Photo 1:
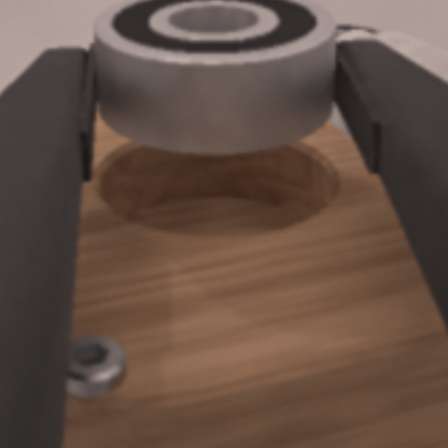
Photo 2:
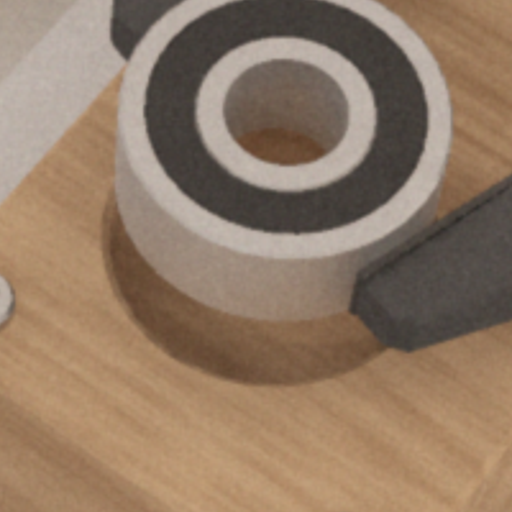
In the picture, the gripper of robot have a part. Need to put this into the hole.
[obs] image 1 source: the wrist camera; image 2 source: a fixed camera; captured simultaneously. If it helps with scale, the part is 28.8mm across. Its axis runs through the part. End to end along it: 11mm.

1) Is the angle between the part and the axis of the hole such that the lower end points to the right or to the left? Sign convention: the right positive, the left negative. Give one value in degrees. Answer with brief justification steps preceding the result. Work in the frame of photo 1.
Lower end at (214, 102)
10 mm back along its center line: (213, 25)
If it were straight, that would be at (213, 24)
The difference has a component of 0.2 px to the right
At about 8.37 px/mm, that's 0.2 / 8.37 = 0.0 mm
Its top leans asin(0.0 / 10) = 0° that way
Final answer: 0

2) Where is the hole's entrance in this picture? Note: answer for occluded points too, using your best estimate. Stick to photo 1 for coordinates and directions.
(214, 174)

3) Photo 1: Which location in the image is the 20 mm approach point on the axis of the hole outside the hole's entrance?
(212, 23)

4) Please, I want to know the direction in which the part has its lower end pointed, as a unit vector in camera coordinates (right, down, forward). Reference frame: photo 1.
[0.03, 0.95, 0.32]

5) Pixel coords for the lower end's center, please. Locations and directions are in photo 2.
(276, 180)

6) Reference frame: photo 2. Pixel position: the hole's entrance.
(270, 237)

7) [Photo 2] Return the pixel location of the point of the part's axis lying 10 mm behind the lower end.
(285, 117)

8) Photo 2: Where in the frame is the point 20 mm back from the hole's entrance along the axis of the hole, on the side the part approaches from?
(283, 117)

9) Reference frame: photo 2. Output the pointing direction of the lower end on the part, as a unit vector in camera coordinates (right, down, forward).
[-0.04, 0.42, 0.91]

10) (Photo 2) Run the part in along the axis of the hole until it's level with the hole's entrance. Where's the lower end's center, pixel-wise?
(270, 236)

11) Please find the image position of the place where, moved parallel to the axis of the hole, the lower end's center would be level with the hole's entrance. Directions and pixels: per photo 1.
(215, 174)
